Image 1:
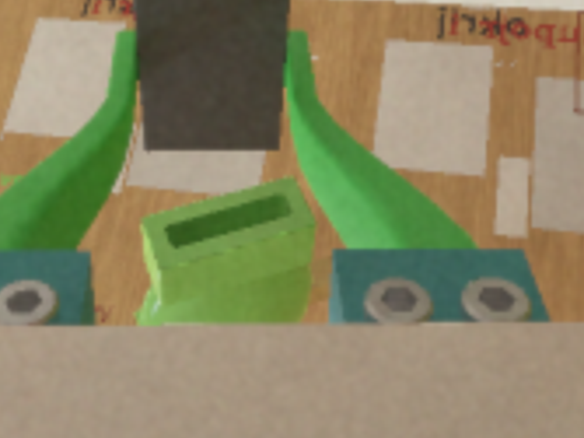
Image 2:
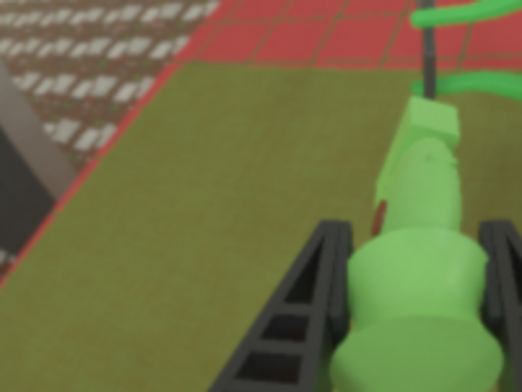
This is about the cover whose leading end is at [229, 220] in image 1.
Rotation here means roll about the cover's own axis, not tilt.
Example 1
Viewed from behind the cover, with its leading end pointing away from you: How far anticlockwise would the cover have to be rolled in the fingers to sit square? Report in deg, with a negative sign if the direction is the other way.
18
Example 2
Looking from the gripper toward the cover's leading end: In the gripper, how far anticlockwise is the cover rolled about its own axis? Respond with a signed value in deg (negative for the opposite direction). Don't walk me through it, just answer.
-18
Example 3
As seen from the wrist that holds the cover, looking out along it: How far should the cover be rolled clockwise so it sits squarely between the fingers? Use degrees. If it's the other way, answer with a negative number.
-18
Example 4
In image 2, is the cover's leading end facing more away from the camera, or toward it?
away
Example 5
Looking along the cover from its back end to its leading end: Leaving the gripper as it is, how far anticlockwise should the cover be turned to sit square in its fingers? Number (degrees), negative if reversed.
18
